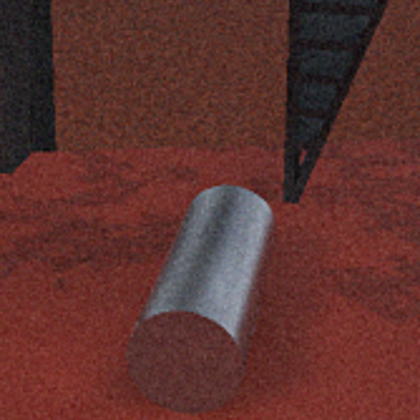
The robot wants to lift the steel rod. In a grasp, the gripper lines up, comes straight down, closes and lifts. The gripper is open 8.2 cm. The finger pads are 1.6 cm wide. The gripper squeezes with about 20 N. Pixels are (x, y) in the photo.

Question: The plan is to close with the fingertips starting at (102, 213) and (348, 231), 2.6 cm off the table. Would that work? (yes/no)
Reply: no
